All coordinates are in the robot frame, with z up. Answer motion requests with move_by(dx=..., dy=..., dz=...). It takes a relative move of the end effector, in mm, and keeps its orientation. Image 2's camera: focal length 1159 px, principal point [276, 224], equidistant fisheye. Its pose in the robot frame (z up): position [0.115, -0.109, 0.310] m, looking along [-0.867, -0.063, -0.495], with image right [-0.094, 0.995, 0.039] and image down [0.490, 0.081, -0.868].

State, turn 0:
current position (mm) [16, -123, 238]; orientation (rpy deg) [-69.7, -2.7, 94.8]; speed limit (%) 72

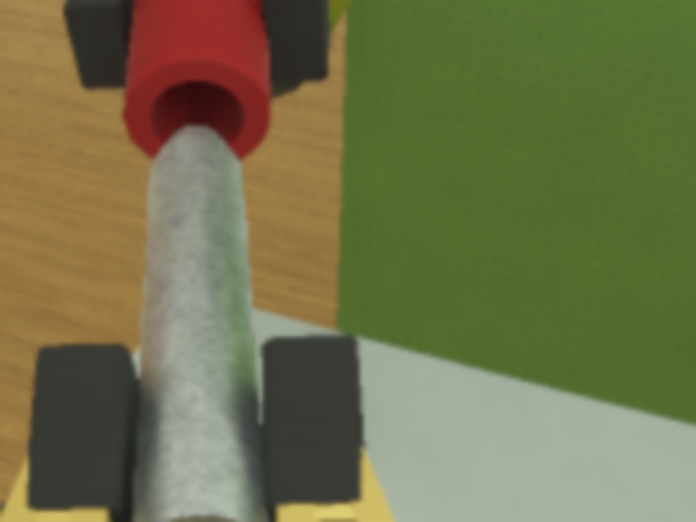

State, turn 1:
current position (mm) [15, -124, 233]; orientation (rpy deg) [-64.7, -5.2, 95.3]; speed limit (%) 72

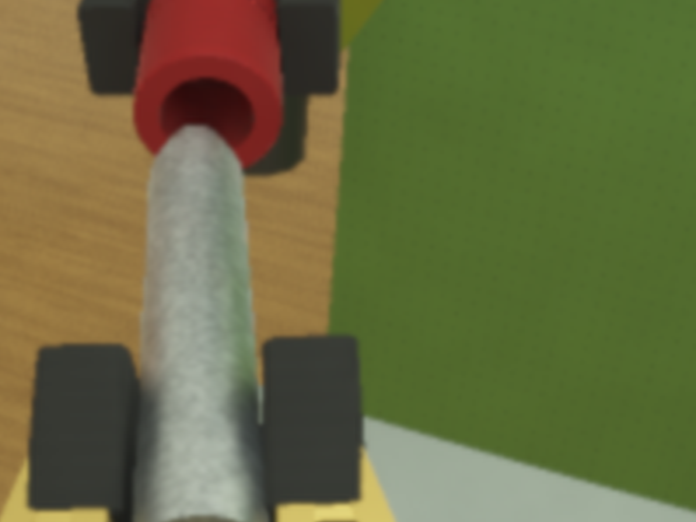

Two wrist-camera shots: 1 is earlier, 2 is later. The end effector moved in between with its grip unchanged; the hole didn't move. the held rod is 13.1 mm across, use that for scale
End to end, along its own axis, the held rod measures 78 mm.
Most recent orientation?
[-64.7, -5.2, 95.3]
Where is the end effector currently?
[15, -124, 233]
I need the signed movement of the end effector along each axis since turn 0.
[-1, -1, -5]
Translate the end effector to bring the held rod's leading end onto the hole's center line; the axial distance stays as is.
move_by(dx=0, dy=1, dz=-1)
